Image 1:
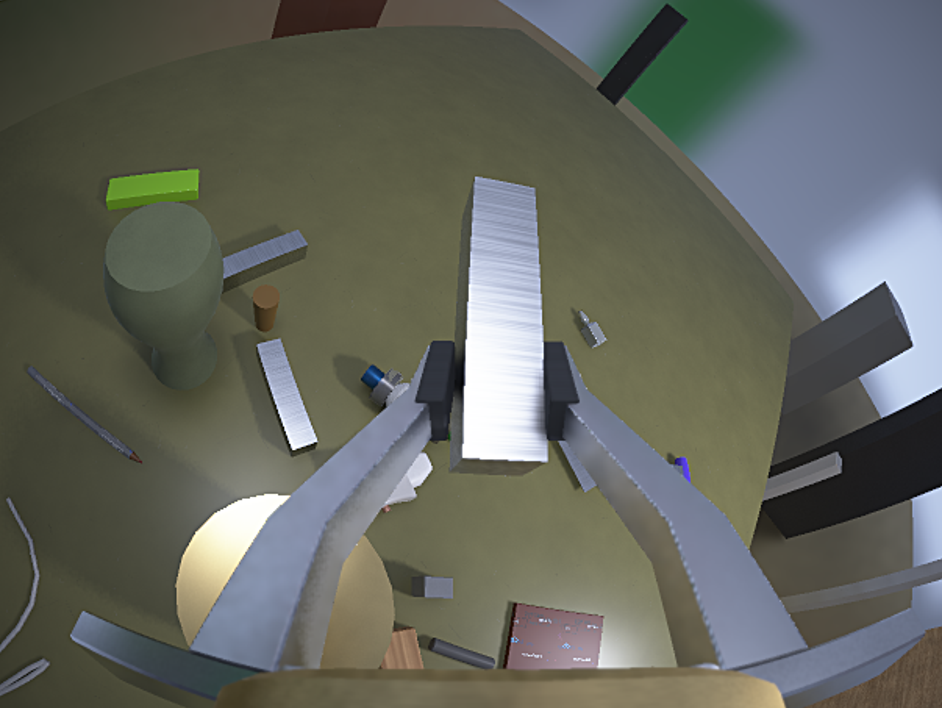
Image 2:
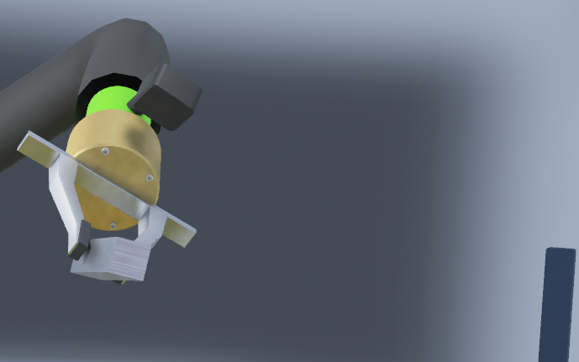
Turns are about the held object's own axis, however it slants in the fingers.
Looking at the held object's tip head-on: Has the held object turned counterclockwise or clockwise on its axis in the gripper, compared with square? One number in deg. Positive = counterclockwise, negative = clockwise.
15
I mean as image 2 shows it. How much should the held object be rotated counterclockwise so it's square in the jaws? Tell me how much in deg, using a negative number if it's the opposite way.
-15
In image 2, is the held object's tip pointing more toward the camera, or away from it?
Toward
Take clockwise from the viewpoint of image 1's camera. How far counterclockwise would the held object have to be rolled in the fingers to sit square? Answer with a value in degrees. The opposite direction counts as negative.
15
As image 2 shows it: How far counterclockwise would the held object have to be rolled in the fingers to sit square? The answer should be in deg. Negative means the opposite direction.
-15
